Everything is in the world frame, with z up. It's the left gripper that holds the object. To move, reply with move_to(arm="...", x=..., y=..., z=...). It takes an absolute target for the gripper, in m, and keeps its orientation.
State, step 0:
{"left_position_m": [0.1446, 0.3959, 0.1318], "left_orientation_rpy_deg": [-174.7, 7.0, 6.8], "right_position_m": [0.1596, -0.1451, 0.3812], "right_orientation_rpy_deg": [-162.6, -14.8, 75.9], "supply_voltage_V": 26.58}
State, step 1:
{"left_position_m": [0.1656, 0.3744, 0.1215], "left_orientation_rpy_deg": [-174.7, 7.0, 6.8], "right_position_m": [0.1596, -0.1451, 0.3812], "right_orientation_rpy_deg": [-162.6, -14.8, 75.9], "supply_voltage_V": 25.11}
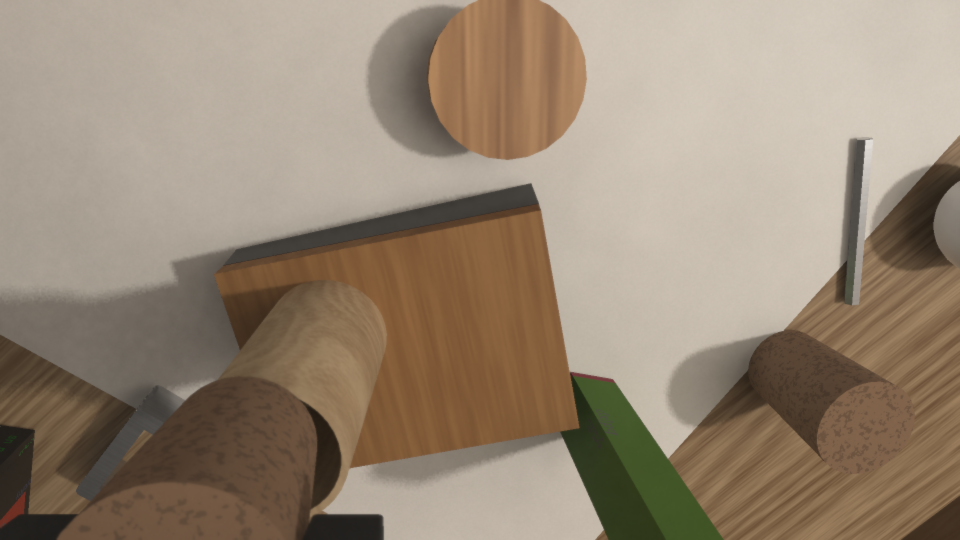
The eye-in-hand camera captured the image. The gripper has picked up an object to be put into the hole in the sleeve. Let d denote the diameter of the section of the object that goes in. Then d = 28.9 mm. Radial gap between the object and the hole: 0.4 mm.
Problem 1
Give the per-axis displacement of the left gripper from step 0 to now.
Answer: [0.0210, -0.0215, -0.0103]
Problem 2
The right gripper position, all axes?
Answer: [0.1596, -0.1451, 0.3812]
